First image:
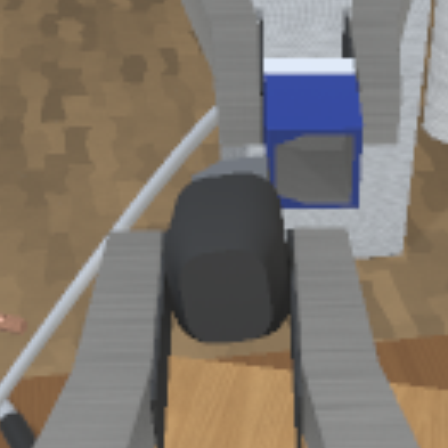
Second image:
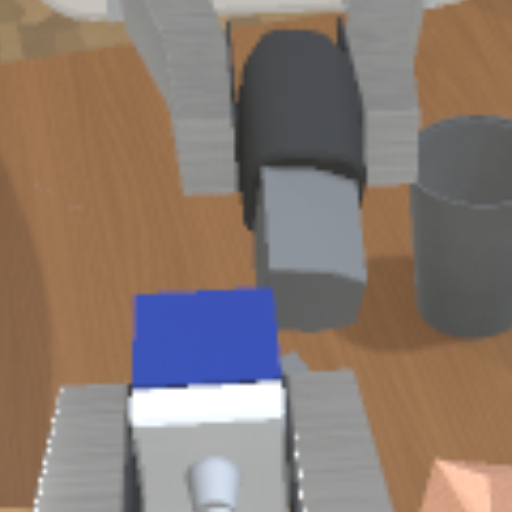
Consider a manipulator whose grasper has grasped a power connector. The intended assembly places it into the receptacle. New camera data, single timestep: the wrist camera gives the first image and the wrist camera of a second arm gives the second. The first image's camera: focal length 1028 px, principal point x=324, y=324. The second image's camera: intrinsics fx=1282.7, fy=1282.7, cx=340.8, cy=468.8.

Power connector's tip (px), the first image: x=234, y=198
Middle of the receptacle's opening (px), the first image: x=313, y=169
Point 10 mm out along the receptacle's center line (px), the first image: x=316, y=204
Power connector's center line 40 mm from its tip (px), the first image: x=226, y=290
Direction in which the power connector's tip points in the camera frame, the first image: [-0.05, -0.42, 0.91]
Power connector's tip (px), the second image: x=312, y=303
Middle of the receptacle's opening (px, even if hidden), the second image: x=209, y=346
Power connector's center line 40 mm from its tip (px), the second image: x=293, y=76
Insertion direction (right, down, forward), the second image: [0.10, 0.68, -0.73]
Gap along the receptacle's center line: 7.9 mm
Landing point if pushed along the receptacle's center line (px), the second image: x=317, y=339
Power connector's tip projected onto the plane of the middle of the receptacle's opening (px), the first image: x=235, y=171
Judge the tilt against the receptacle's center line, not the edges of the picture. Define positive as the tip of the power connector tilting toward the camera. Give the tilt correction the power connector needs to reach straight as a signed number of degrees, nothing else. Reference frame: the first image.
19
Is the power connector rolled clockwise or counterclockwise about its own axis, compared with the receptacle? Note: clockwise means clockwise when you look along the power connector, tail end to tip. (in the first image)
Counterclockwise
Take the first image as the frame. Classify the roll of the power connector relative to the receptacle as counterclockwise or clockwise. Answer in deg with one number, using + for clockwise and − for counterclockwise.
-7
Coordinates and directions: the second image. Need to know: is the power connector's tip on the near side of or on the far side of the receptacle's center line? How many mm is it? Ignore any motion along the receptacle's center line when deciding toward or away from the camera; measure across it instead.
Far side, 0.4 mm
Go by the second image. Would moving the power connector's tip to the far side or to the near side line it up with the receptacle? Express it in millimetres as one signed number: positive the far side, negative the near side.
-0.4
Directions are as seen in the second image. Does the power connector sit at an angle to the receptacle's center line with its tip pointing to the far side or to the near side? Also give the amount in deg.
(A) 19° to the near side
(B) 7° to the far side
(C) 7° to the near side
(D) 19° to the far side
D
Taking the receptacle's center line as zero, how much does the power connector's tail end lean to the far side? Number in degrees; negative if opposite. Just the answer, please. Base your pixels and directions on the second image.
-19
